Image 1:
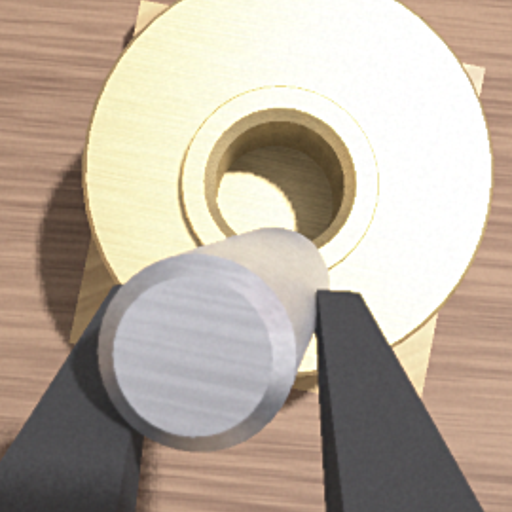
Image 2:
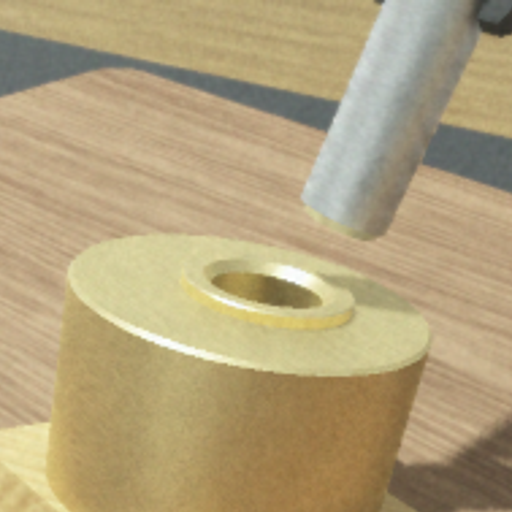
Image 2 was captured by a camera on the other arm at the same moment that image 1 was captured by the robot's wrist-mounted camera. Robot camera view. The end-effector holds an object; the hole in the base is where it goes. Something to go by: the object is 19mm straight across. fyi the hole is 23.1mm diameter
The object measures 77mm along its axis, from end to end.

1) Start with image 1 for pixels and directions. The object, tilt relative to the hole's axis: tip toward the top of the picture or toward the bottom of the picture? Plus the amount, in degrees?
9.0° up
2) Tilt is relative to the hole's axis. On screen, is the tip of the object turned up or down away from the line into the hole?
up
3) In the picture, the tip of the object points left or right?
right
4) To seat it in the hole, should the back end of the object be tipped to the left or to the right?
right
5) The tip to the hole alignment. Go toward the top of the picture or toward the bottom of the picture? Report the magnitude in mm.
18 mm up
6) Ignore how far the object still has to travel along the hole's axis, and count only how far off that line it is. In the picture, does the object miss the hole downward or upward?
It misses downward in the picture.
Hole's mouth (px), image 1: (280, 183)
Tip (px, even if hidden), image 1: (273, 283)
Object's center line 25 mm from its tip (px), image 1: (255, 299)
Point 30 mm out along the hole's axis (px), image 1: (289, 149)
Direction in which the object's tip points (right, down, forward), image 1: [0.14, -0.11, 0.98]
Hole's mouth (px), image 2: (268, 282)
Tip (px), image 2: (339, 224)
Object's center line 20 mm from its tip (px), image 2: (384, 125)
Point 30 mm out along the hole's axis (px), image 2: (303, 123)
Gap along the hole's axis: 10 mm
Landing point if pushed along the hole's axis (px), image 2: (327, 272)
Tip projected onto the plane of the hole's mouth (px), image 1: (270, 287)
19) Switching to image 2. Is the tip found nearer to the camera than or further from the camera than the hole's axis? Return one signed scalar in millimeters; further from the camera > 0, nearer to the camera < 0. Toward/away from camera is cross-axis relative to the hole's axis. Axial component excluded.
+15
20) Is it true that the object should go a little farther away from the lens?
No
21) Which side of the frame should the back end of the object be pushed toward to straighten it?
Left
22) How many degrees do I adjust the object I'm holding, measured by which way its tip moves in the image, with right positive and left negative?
11.4°
